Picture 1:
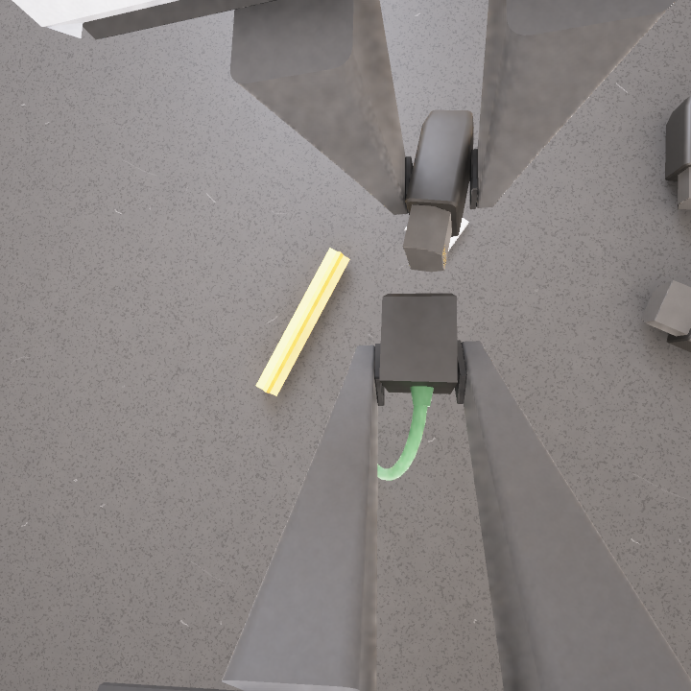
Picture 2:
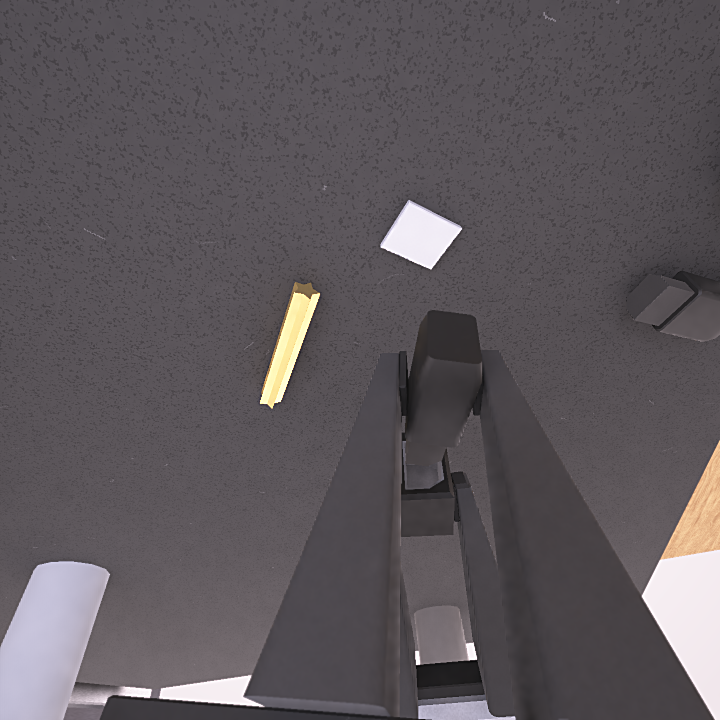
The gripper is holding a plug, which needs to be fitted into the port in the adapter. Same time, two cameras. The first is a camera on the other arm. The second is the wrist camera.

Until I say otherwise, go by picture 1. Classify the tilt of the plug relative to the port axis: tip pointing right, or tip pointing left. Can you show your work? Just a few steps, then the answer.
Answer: Tip at (424, 261)
50 mm back along its center line: (451, 133)
If it were straight, that would be at (426, 138)
The difference has a component of 25.2 px right
At about 2.75 px/mm, that's 25.2 / 2.75 = 9.2 mm
Its tail end leans asin(9.2 / 50) = 11° that way, so its tip points left
So: left

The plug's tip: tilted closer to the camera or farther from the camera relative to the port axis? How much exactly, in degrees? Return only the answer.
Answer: 3° farther

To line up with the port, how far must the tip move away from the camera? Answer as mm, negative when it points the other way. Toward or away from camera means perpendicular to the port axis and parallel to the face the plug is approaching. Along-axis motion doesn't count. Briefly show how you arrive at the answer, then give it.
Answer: Picture 1: tip at (424, 261), port at (422, 306)
Picture 2: tip at (423, 441), port at (422, 463)
Let g be the gap along the axis, d the offset away from picture 1's camera, and s the offset to the right in picture 1
s ≈ 0.5 mm
In picture 1 it looks 15.8 mm out along the axis: 0.95 g - 0.31 d = 15.8
In picture 2 it looks 7.6 mm out along the axis: 0.59 g + 0.8 d + 0.05 s = 7.6
Solving: g = 15.9 mm, d = -2.3 mm
So: 2.3

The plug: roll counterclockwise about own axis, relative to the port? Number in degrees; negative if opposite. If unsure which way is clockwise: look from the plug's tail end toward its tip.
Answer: -5
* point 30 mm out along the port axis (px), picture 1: (423, 227)
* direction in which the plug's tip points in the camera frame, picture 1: [-0.22, 0.97, -0.14]
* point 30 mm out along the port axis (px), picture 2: (420, 410)
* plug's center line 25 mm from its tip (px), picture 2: (436, 395)
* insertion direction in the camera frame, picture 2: [0.10, 0.77, 0.63]
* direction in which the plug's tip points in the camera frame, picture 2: [-0.08, 0.74, 0.67]
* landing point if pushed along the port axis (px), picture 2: (424, 467)
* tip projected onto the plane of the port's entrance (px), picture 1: (424, 304)

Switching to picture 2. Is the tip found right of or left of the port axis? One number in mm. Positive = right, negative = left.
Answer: 0.7

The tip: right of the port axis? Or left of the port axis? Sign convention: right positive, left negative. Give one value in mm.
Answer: 0.7
